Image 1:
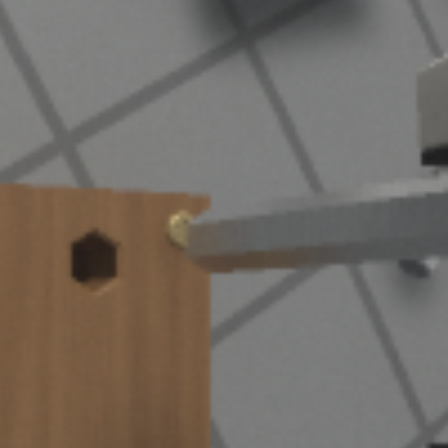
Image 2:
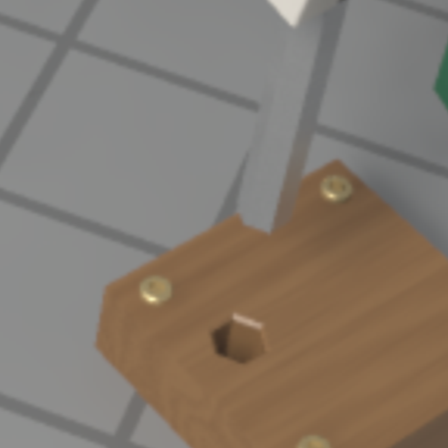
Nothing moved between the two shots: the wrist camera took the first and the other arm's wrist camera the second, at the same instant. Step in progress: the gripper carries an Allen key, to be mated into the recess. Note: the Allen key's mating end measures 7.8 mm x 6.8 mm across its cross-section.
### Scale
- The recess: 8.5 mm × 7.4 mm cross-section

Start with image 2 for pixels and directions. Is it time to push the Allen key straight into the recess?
Not yet. Move the Allen key 1 mm to the right and 1 mm away from the viewer. Then slide it straight in.
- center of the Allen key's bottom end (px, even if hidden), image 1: (206, 241)
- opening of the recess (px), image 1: (96, 262)
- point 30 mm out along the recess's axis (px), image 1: (213, 251)
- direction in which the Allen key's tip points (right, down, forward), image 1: [-0.44, 0.01, 0.90]
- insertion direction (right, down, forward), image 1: [-0.44, 0.01, 0.90]
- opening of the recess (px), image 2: (239, 338)
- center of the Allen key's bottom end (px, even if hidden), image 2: (263, 214)
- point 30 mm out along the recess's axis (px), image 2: (273, 202)
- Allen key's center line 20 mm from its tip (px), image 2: (288, 111)
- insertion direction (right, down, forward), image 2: [-0.12, 0.63, 0.77]
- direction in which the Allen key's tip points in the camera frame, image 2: [-0.12, 0.63, 0.77]
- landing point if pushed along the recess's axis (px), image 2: (231, 341)
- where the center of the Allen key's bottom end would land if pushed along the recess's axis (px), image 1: (98, 253)

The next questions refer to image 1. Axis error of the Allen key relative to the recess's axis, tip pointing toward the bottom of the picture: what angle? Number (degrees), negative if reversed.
0
